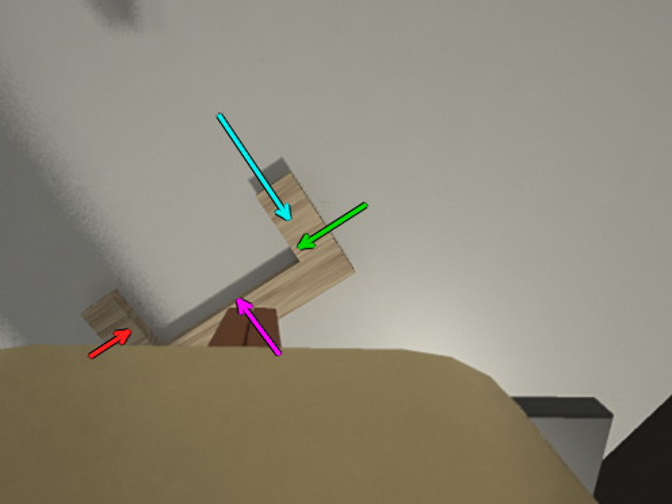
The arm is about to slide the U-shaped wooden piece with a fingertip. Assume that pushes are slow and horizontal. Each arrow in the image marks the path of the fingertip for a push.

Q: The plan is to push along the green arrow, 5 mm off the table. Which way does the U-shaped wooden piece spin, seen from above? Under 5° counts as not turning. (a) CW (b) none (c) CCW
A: b
